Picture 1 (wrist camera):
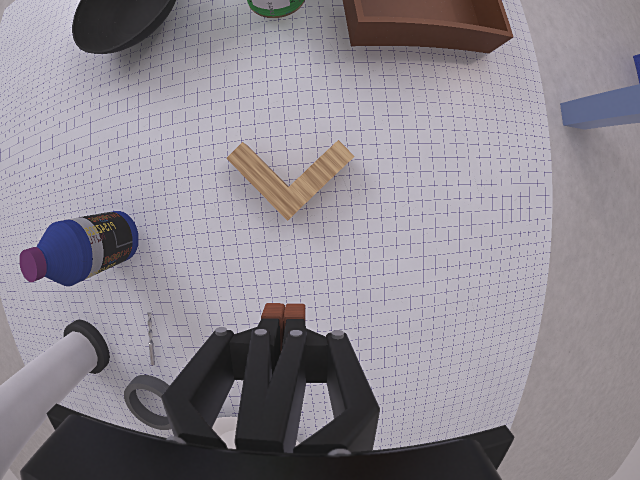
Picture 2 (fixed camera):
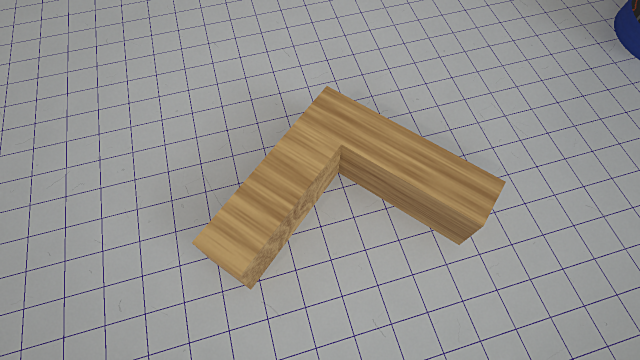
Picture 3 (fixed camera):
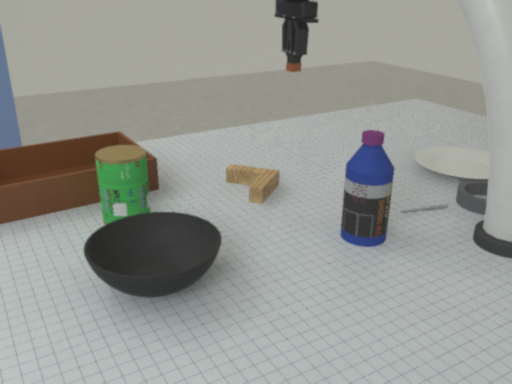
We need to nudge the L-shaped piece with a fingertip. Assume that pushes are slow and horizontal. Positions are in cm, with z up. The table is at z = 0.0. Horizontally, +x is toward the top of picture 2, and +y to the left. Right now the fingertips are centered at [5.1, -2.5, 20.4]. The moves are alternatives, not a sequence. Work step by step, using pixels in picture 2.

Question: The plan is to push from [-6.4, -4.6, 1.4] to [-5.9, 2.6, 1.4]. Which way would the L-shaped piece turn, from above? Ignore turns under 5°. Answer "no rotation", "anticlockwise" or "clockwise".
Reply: Center of mass: [342, 180]
Path: [336, 275] to [166, 263]
Looking along the push, its line passes 4.4 cm left of the center of mass.
Pushing on the left turns it clockwise.
Answer: clockwise

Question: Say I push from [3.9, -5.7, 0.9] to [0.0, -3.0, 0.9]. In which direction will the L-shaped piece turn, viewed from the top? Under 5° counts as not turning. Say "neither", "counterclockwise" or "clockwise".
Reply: Center of mass: [342, 180]
Path: [352, 89] to [302, 149]
Looking along the push, its line passes 2.7 cm right of the center of mass.
Pushing on the right turns it counterclockwise.
Answer: counterclockwise

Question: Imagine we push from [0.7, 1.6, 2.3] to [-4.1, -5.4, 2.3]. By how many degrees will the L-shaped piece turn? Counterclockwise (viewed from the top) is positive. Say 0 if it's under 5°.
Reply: Center of mass: [342, 180]
Path: [206, 122] to [356, 216]
Looking along the push, its line passes 1.5 cm right of the center of mass.
Pushing on the right turns it counterclockwise.
Answer: 37
